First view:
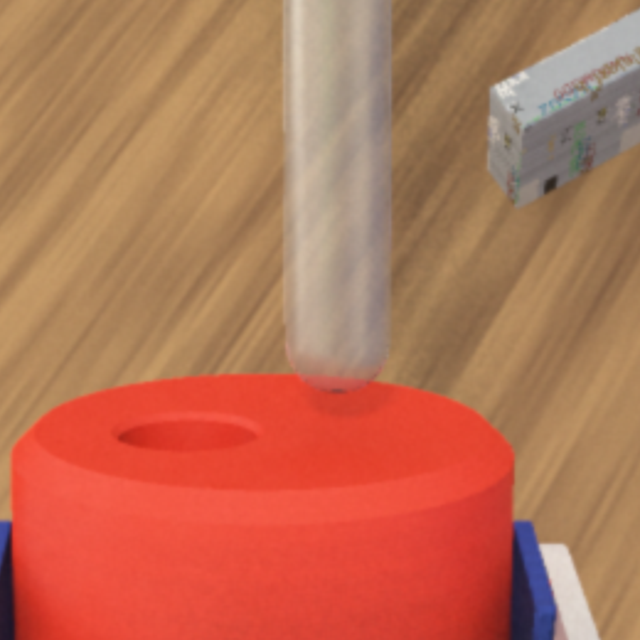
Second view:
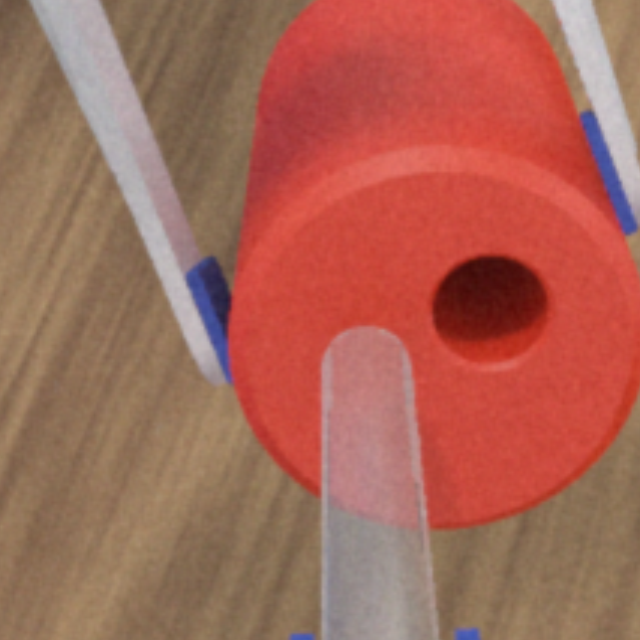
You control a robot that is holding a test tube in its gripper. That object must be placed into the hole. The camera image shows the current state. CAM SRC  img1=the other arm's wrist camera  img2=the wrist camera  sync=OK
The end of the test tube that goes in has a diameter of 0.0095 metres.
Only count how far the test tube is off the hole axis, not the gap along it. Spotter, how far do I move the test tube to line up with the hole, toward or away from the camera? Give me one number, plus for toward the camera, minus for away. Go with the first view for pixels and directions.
-2.8 mm
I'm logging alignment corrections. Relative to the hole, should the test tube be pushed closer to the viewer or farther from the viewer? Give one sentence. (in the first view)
It should be pushed farther from the viewer.
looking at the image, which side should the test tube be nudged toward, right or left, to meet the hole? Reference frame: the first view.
left
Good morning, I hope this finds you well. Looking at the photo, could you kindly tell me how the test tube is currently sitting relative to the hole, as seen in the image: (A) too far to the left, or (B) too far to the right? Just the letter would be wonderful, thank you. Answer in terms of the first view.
B
